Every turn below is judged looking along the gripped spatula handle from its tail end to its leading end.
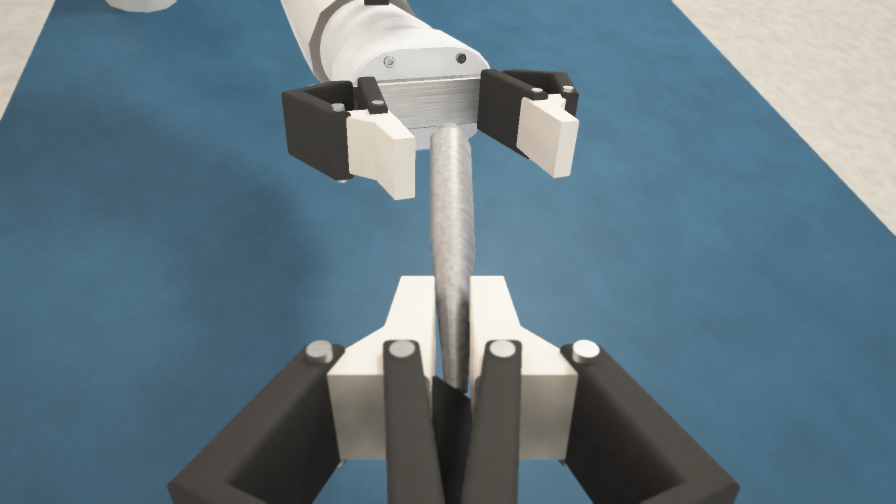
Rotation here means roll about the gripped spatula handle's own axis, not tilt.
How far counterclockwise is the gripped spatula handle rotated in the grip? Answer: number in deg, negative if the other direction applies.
19
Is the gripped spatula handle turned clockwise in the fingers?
No
